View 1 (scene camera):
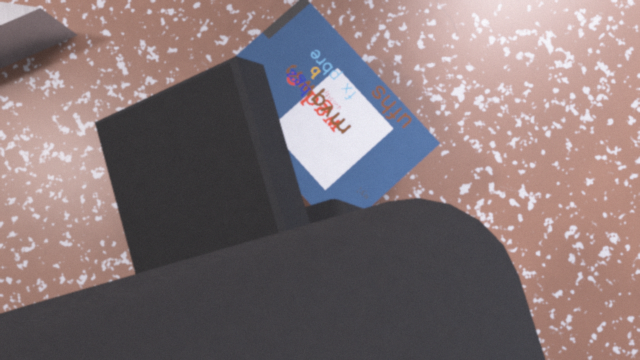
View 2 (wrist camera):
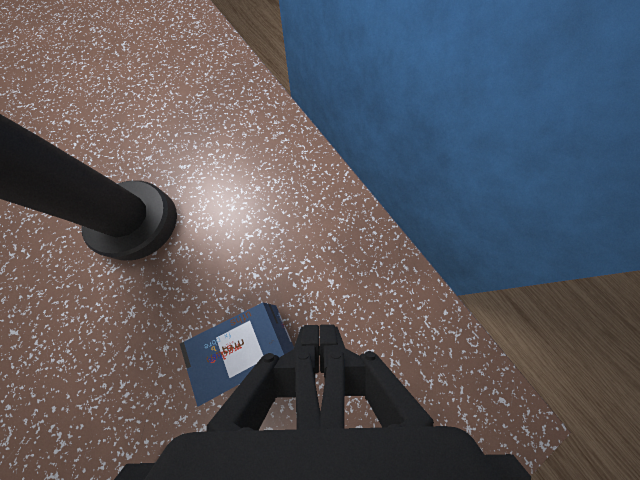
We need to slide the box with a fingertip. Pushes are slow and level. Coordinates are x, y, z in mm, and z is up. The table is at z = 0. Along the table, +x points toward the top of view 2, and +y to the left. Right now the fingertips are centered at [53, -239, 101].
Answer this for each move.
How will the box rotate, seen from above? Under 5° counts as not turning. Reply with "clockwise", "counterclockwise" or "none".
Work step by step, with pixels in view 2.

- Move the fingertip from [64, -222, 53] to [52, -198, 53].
Center of mass: [244, 346]
Path: [298, 316] to [267, 333]
The line of the push goes through the center of mass.
That leaves almost no lever to turn it.
Answer: none
